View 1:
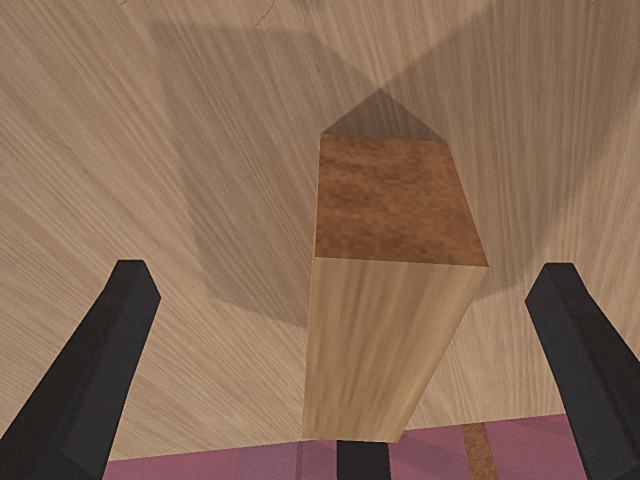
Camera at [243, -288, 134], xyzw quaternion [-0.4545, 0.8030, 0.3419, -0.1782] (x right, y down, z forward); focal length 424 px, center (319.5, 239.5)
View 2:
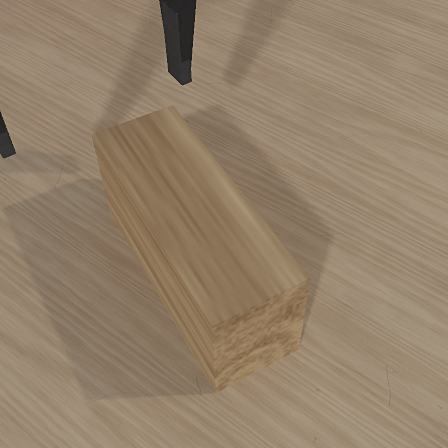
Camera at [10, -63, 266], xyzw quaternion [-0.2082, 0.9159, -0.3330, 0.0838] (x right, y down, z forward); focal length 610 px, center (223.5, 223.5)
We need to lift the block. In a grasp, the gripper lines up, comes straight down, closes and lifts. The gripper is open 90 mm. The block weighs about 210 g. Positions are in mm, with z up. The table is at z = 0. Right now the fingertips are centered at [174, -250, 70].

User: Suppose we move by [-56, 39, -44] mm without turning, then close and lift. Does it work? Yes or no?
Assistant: Yes
